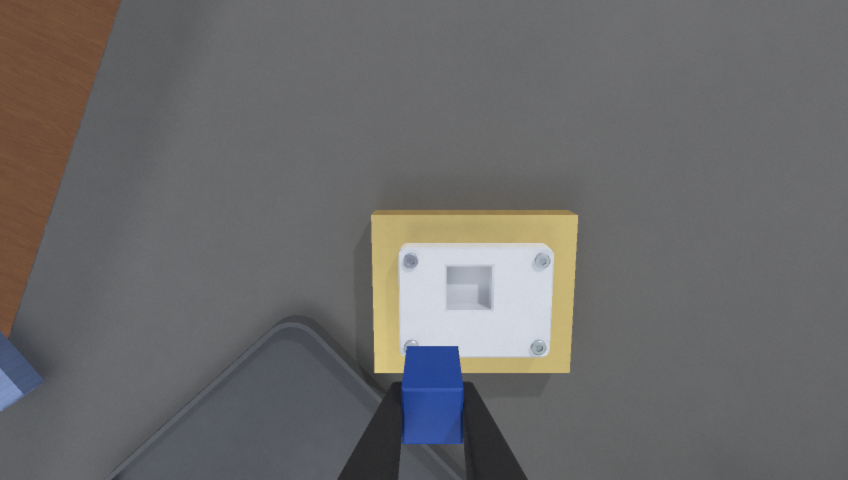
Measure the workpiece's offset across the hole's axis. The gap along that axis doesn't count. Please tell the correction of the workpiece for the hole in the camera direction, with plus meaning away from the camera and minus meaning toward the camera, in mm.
-2.4 mm

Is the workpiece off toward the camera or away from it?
away

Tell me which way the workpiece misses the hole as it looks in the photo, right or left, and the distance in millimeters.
Left, 17.0 millimeters

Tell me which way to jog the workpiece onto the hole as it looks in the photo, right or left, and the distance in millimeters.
Right, 17.0 millimeters

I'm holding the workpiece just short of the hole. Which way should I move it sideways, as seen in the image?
Right.
